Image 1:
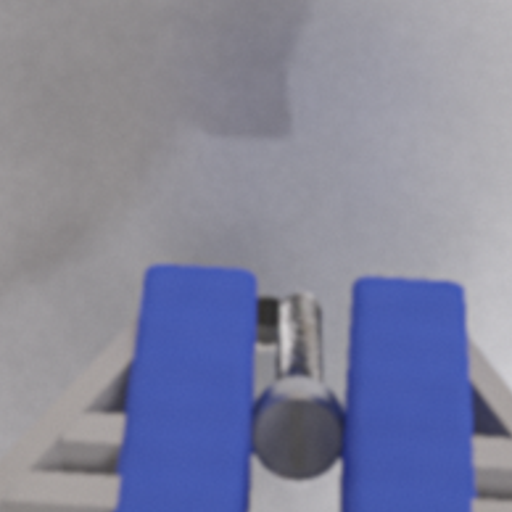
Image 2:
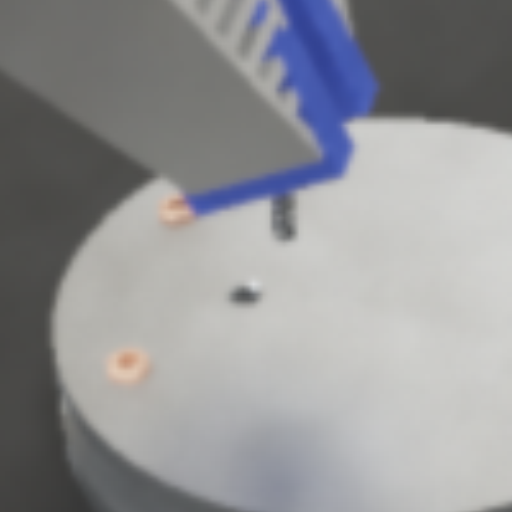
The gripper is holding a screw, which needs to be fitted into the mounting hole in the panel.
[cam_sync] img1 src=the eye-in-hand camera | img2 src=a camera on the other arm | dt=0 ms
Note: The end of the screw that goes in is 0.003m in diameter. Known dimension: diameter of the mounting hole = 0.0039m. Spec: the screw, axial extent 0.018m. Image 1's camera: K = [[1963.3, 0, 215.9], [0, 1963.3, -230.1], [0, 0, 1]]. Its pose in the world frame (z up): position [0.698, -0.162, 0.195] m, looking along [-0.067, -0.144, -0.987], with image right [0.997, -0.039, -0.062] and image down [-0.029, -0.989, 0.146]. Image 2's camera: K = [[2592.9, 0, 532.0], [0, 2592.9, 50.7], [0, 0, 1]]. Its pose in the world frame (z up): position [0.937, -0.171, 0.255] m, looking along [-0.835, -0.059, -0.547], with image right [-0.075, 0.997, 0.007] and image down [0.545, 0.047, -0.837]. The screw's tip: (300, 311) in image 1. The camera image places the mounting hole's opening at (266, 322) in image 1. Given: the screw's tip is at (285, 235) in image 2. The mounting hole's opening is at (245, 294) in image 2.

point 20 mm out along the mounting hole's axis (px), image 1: (254, 454)
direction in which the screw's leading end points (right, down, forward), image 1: [0.05, -0.15, 0.99]
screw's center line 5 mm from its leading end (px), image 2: (283, 201)
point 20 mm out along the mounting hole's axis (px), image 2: (236, 161)
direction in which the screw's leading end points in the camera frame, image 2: [0.00, 0.83, 0.56]
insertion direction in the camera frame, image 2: [-0.01, 0.84, 0.55]
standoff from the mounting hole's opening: 11.7 mm
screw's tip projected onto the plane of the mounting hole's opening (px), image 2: (289, 312)
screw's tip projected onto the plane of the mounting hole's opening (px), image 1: (303, 245)
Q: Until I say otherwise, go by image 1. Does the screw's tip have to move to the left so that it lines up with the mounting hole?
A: yes
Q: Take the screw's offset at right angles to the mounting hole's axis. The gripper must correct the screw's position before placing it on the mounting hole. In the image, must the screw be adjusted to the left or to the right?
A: To the left
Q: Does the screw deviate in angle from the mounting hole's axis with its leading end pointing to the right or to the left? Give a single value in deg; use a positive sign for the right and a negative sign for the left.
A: -1
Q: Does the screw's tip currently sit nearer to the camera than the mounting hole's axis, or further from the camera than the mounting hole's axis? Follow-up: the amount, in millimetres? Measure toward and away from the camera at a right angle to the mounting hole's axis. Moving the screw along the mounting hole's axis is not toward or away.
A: nearer, 6.2 mm
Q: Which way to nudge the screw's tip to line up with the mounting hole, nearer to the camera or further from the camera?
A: further
